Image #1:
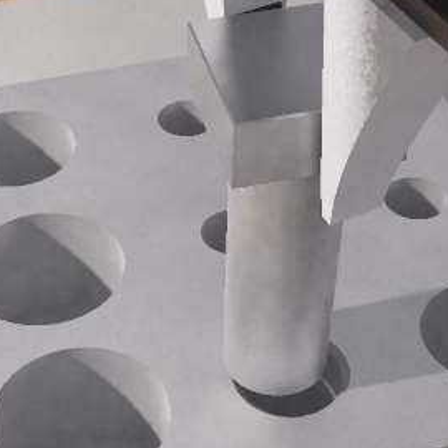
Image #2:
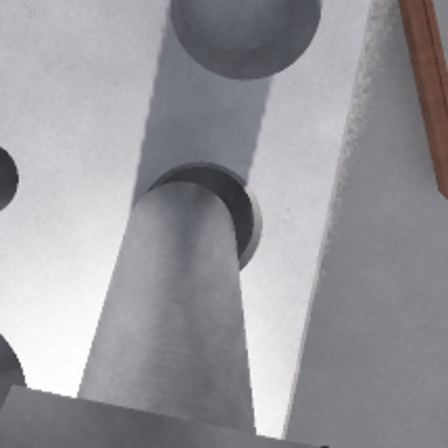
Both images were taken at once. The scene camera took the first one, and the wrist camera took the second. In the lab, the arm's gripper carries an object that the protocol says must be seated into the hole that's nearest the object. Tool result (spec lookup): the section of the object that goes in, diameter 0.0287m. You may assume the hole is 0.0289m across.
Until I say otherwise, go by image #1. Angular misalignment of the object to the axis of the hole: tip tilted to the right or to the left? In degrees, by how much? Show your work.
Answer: Tip at [274, 361]
50 mm back along its center line: [284, 227]
If it were straight, that would be at [281, 228]
The difference has a component of 3.4 px to the right
At about 4.03 px/mm, that's 3.4 / 4.03 = 0.8 mm
Its rear end leans asin(0.8 / 50) = 1° that way, so its tip points to the left
=> left, 1°
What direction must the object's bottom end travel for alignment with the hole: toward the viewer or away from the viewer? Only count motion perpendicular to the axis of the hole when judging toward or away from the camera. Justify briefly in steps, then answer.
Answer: Image #1: tip at [274, 361], hole at [290, 371]
Image #2: tip at [180, 233], hole at [200, 223]
Let g be the gap along the axis, d the offset away from image #1's camera, and s the offset to the right in image #1
s ≈ -4.6 mm
In image #1 it looks 2.7 mm out along the axis: 0.66 g + 0.75 d + 0.01 s = 2.7
In image #2 it looks 2.3 mm out along the axis: 0.45 g - 0.44 d - 0.78 s = 2.3
Solving: g = 0.4 mm, d = 3.3 mm
=> toward
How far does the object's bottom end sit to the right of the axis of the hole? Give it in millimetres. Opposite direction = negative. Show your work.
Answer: Tip at [274, 361], hole at [290, 371]
Gap along the axis ≈ 0.4 mm
Pushed straight in, it lands at [274, 361]
Its miss has a component of 16.7 px to the left
Scale that way ≈ 3.62 px/mm
Offset = 16.7 / 3.62 = 4.6 mm
=> -4.6
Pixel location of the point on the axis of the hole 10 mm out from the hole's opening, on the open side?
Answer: [292, 347]
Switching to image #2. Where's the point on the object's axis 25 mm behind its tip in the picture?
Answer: [175, 289]
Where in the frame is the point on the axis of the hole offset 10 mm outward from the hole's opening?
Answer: [199, 244]
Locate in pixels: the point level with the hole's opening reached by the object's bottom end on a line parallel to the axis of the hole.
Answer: [180, 232]
